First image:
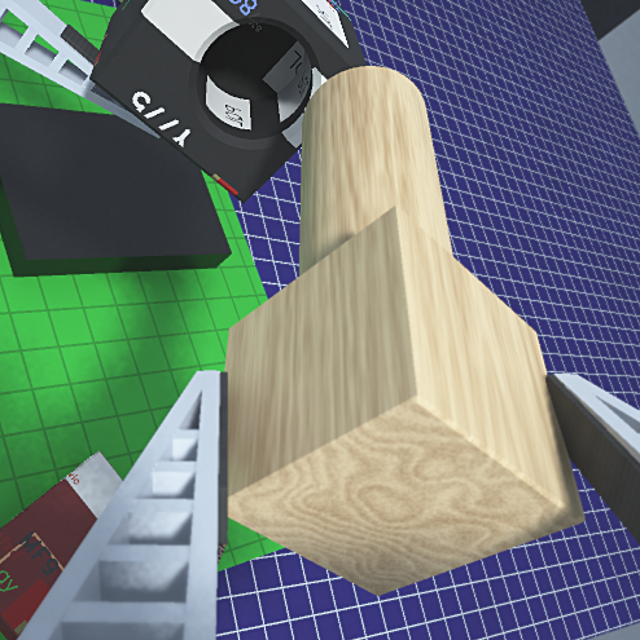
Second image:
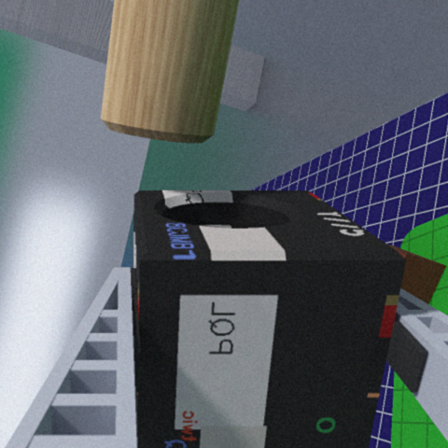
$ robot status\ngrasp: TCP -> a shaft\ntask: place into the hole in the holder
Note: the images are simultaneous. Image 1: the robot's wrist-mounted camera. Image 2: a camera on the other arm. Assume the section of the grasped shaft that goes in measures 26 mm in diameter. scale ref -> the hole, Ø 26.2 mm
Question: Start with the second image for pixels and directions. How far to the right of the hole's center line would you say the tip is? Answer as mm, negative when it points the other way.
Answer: -16

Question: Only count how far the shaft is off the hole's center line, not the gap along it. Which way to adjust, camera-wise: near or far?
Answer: Near.

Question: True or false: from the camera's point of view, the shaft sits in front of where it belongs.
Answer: False

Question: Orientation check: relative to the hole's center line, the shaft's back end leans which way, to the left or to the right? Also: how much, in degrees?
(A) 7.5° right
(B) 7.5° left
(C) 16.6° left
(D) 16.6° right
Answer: A

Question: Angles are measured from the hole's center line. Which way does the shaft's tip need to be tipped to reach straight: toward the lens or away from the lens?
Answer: Away from the lens, by 2.2°.

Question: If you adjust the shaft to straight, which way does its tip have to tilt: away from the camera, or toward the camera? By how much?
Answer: Away from the camera, 2.2 degrees

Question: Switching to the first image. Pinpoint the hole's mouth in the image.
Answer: (254, 87)

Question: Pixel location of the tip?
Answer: (363, 120)

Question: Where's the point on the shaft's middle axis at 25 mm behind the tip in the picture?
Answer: (368, 189)

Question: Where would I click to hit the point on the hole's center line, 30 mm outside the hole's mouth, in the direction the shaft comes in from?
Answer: (258, 147)

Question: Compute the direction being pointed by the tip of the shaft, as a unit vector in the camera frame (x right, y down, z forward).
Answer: [0.08, -0.76, 0.65]

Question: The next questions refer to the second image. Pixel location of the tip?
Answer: (155, 135)

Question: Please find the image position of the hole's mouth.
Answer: (225, 208)

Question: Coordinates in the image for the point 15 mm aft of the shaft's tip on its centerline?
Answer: (166, 65)

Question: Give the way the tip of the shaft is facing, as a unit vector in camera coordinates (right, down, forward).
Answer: [-0.13, 0.93, 0.34]

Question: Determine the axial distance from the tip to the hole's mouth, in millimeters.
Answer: 13

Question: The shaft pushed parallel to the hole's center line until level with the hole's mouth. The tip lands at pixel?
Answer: (154, 189)

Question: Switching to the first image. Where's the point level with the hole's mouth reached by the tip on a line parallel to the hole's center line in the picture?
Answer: (356, 97)

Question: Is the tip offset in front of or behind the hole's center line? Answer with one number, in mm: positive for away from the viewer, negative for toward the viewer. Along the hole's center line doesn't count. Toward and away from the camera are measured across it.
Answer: 8

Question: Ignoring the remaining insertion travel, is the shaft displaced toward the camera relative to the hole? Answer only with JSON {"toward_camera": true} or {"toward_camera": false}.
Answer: {"toward_camera": false}

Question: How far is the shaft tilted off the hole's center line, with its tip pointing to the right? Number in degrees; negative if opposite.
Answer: 5.6

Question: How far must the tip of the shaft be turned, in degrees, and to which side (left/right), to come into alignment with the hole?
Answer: 5.6 degrees, left
